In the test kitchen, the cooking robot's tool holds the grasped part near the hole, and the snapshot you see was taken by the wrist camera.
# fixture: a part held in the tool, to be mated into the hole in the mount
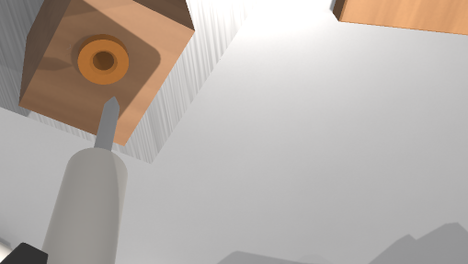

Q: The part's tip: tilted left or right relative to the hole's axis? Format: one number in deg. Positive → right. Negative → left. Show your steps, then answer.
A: Tip at x=114, y=97
50 mm back along its center line: x=84, y=230
If it were straight, that would be at x=127, y=252
The difference has a component of 40.6 px left
At about 6.08 px/mm, that's 40.6 / 6.08 = 6.7 mm
Its back end leans asin(6.7 / 50) = 8° that way, so its tip points right
Answer: 8
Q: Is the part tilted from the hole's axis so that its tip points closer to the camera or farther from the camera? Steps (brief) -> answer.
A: Tip at x=114, y=97
50 mm back along its center line: x=84, y=230
If it were straight, that would be at x=127, y=252
The difference has a component of 23.0 px closer to the camera
At about 4.36 px/mm, that's 23.0 / 4.36 = 5.3 mm
Its back end leans asin(5.3 / 50) = 6° that way, so its tip points farther from the camera
Answer: Farther
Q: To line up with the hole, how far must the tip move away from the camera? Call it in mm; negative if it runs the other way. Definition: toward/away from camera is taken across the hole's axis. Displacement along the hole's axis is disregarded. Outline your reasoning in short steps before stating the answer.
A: Tip at x=114, y=97, hole at x=103, y=62
Gap along the axis ≈ 12.8 mm
Pushed straight in, it lands at x=111, y=69
Its miss has a component of 7.2 px farther from the camera
Scale that way ≈ 3.7 px/mm
Offset = 7.2 / 3.7 = 1.9 mm
Answer: -1.9
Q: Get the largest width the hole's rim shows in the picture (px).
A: 22 px
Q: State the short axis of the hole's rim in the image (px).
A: 19 px
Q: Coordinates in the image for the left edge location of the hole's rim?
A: x=92, y=63
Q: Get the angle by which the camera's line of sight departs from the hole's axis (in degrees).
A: 29°
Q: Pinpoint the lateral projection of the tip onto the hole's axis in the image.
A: x=105, y=90
